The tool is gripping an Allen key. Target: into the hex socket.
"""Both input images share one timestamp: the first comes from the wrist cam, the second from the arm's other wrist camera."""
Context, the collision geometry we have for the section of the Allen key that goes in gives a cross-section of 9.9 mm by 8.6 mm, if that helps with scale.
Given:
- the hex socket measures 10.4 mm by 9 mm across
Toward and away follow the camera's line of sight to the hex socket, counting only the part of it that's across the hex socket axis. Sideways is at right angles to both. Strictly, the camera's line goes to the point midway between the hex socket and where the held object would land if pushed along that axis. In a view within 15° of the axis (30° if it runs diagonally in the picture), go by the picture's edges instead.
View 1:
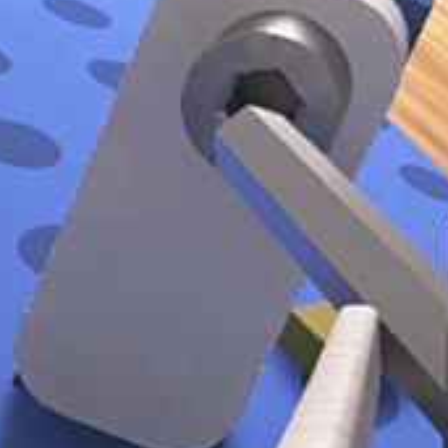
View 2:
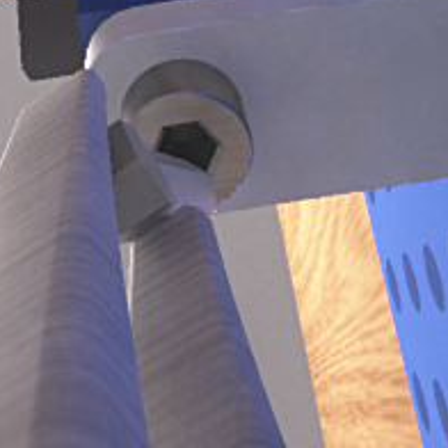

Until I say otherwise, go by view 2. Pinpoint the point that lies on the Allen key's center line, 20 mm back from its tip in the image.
(164, 193)
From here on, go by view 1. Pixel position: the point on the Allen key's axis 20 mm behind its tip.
(319, 216)
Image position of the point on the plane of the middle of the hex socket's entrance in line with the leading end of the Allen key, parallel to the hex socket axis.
(267, 107)
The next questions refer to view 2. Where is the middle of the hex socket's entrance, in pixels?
(187, 153)
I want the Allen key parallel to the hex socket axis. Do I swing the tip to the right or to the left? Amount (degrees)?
8° left
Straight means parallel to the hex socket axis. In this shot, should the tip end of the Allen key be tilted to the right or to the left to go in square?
It should be tilted to the left.
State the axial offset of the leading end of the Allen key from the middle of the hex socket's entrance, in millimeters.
12.7
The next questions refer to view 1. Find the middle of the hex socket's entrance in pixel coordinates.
(260, 109)
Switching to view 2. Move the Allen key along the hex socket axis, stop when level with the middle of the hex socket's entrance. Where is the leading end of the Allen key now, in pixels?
(181, 150)
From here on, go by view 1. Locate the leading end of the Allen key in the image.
(247, 139)
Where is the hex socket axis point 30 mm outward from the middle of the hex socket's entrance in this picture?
(205, 198)
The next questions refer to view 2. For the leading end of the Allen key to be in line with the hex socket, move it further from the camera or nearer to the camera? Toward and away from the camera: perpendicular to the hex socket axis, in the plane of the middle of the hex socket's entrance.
Further
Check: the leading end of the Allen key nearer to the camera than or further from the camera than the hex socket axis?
Nearer
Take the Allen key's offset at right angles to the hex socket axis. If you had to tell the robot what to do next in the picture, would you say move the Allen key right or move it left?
I'd say move it right.
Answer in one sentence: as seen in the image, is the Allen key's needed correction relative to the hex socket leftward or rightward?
Its needed correction is rightward.
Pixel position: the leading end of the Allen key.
(186, 195)
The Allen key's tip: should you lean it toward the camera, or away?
toward
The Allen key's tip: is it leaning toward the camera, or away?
away
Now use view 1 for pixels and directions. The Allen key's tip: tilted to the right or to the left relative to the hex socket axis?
Left
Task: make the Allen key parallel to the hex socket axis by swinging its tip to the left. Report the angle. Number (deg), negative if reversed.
-33
